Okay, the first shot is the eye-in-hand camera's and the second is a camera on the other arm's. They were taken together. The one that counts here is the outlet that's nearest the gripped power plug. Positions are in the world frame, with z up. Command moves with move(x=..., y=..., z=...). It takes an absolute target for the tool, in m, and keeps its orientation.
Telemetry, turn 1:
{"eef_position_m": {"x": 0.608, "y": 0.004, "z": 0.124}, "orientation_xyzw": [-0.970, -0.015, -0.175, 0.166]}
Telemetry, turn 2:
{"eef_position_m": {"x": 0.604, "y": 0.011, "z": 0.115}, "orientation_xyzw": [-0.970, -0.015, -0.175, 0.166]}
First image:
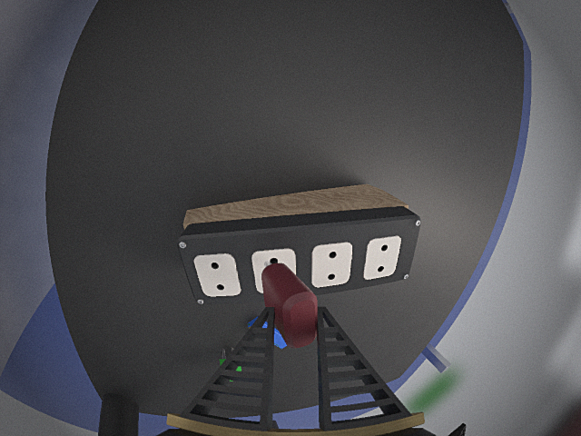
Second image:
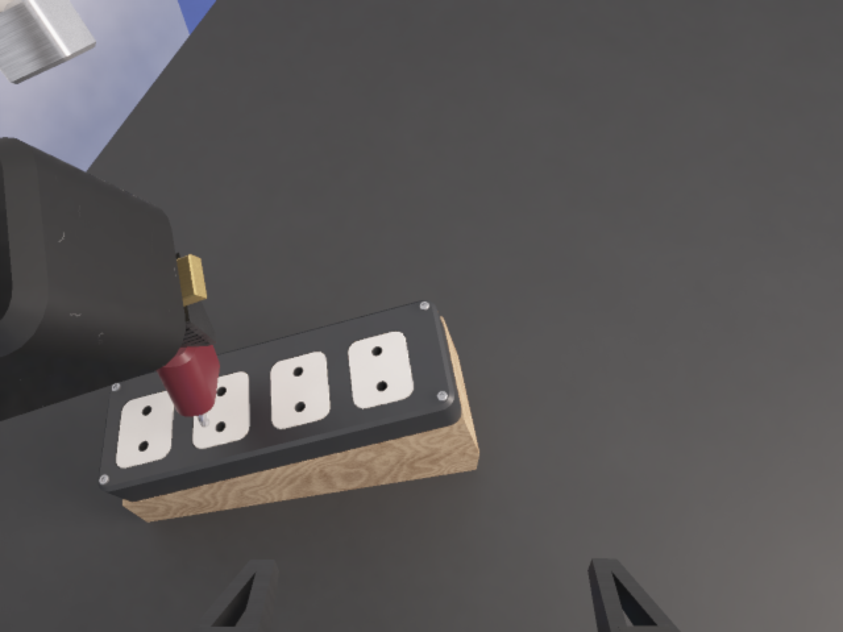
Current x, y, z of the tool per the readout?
{"x": 0.604, "y": 0.011, "z": 0.115}
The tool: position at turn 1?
{"x": 0.608, "y": 0.004, "z": 0.124}
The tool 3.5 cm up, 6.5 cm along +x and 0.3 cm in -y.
move(x=0.669, y=0.008, z=0.150)
